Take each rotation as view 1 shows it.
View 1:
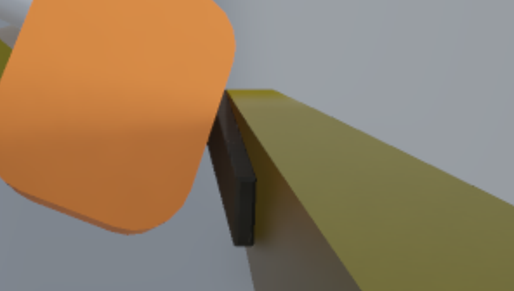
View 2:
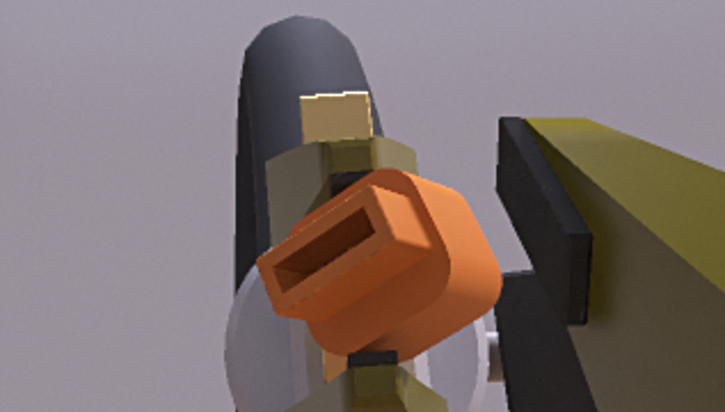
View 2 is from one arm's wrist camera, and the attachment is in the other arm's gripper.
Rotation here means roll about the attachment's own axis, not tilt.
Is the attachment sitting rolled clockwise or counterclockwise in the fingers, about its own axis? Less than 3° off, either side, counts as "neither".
Clockwise
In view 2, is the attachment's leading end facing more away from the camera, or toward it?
Toward
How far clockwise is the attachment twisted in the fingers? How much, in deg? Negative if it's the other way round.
+20
